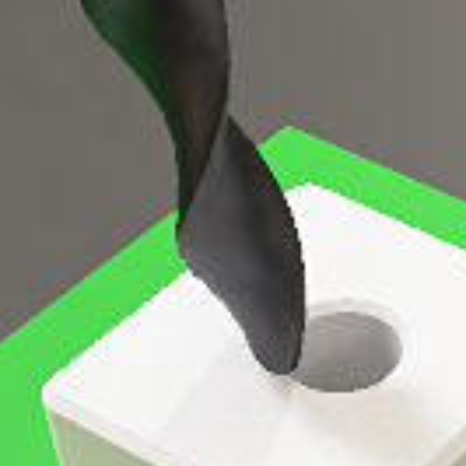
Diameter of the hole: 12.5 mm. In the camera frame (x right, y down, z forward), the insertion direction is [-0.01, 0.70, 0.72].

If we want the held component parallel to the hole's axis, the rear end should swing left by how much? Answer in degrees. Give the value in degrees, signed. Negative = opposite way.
-7.9
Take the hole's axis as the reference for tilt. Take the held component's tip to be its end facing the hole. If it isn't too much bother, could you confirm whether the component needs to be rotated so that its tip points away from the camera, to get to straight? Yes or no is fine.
No
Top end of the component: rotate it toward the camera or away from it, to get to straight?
Away
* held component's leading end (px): (272, 337)
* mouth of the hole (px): (341, 344)
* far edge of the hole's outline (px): (335, 305)
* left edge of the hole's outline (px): (280, 351)
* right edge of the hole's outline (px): (402, 337)
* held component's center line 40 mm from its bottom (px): (160, 21)
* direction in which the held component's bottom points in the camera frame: [0.12, 0.62, 0.77]
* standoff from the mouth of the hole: 1.5 mm
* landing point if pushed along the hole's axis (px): (273, 347)
